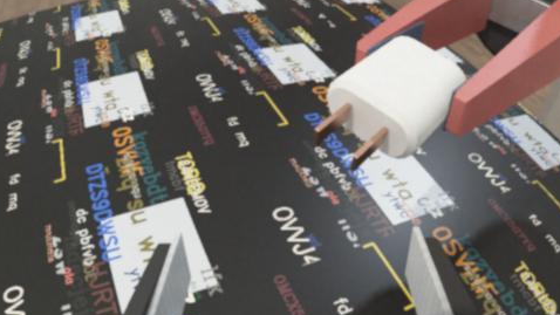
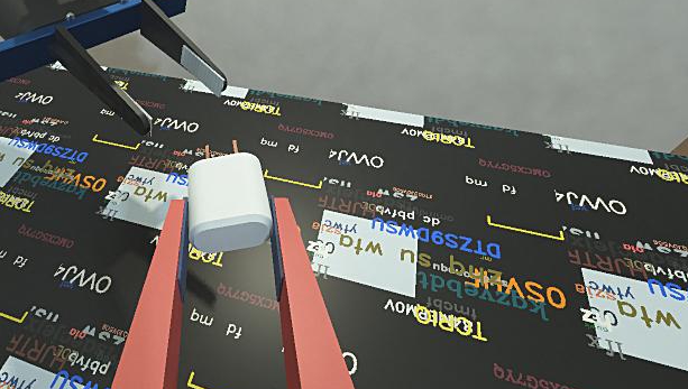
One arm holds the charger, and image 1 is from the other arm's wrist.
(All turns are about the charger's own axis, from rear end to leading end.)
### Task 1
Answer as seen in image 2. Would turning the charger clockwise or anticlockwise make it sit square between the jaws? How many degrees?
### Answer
clockwise, 9.1°
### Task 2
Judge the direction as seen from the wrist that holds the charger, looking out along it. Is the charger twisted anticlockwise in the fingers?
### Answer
yes
